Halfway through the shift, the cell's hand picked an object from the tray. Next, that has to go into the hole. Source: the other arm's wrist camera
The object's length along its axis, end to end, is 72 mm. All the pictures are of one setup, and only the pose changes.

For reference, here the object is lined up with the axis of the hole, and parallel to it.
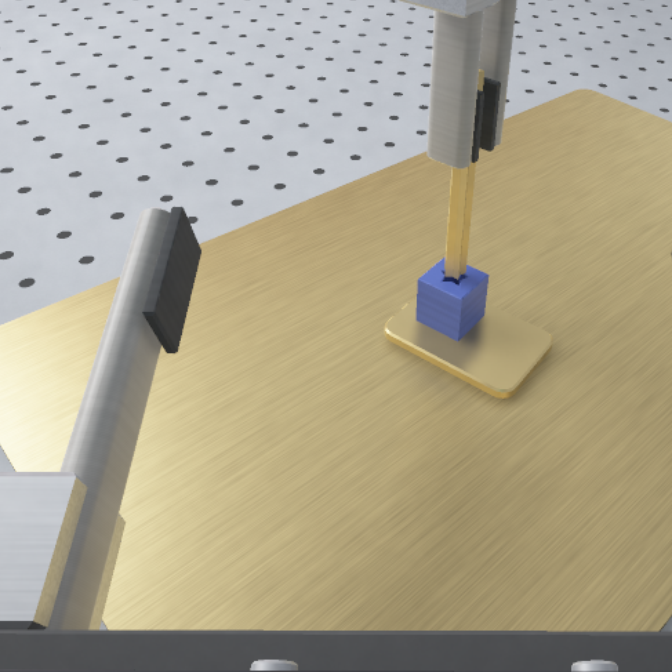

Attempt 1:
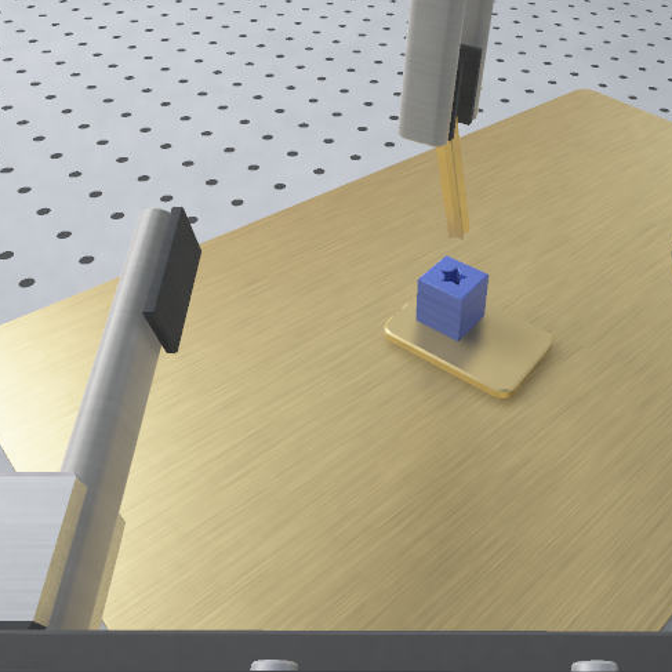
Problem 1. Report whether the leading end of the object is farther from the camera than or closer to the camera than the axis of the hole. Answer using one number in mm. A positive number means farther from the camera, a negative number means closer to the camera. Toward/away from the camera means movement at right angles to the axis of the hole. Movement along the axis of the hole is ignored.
4.3
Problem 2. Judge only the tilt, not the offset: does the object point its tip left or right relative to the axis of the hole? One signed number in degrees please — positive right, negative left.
8
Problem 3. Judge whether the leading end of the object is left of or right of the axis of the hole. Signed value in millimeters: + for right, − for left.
0.2
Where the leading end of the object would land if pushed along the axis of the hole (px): [455, 268]

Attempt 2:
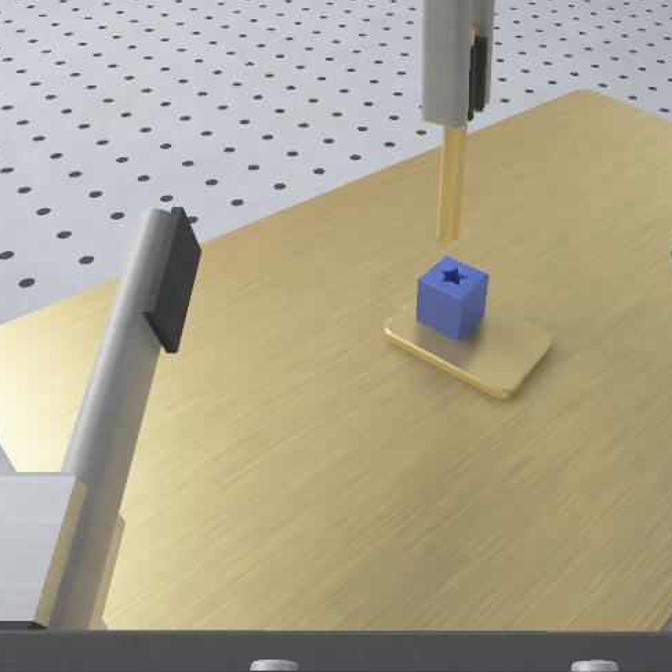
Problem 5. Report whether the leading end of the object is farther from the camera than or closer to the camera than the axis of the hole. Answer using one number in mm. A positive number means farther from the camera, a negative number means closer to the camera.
5.1
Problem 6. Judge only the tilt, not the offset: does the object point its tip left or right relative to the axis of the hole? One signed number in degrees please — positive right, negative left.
0
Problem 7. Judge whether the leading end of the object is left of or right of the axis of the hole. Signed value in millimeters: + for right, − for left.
-3.2
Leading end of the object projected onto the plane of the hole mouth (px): [445, 266]

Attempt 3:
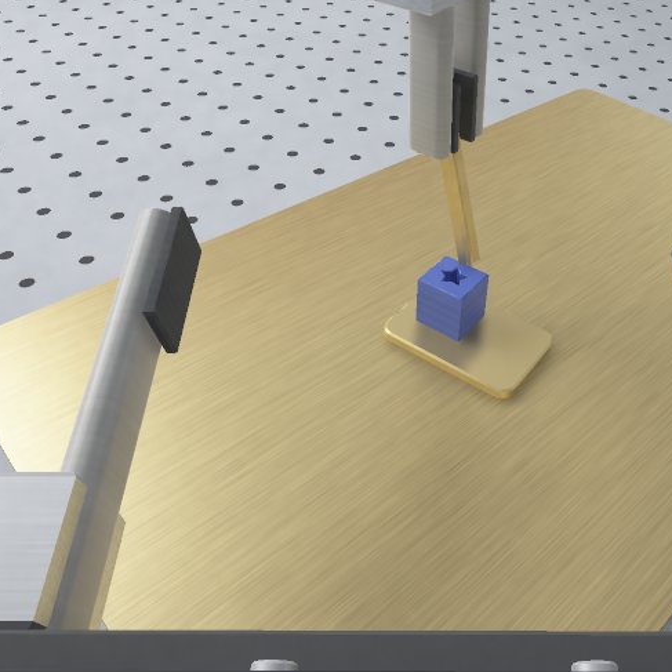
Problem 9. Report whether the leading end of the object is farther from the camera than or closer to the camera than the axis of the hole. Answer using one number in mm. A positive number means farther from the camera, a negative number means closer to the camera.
8.4
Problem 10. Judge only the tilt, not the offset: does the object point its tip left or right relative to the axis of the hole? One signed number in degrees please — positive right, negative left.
12
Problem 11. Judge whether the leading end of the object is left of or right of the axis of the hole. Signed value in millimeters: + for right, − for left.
4.6
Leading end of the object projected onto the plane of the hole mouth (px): [468, 262]

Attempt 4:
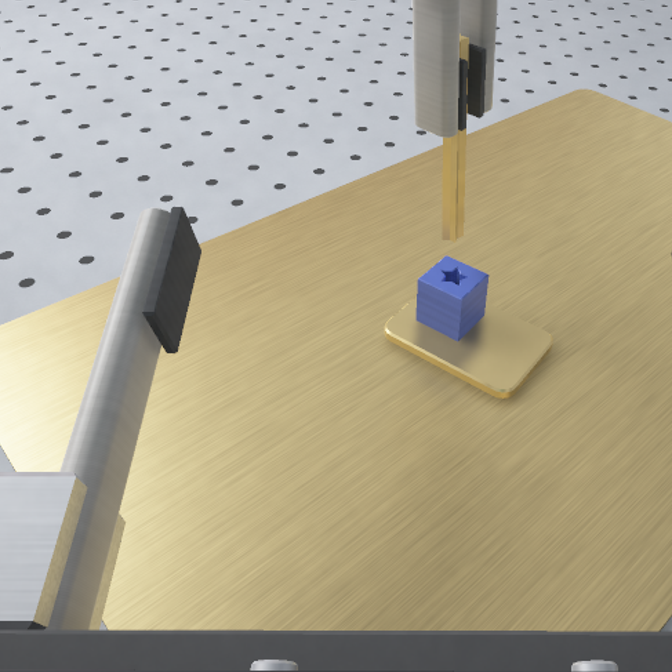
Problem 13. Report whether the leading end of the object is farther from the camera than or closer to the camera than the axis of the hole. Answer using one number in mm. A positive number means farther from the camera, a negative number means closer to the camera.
8.4
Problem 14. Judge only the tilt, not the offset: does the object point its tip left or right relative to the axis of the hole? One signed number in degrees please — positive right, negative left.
3
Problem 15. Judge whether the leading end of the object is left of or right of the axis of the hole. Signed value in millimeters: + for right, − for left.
-1.7
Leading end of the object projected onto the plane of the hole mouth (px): [449, 260]
